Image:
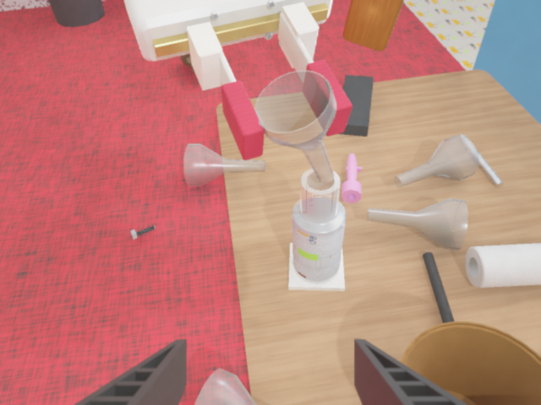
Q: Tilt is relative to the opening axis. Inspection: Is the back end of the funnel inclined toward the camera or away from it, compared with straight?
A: The back end is inclined 15° toward the camera.
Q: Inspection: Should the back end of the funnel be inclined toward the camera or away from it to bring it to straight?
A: The back end should be inclined 15° away from the camera.
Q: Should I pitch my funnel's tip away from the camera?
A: No.
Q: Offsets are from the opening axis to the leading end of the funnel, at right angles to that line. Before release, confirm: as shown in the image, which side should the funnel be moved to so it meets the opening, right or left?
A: Left
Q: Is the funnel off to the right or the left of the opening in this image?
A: The right
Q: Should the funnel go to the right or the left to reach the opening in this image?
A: The left
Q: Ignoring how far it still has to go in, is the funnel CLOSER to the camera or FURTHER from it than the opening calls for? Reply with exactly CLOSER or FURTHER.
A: FURTHER
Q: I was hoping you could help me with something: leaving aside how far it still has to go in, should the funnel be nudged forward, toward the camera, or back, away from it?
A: forward
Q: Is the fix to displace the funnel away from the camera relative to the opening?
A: No
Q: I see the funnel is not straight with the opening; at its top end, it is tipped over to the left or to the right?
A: It is tipped to the left.
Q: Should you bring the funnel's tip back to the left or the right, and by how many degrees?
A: The left, 15°
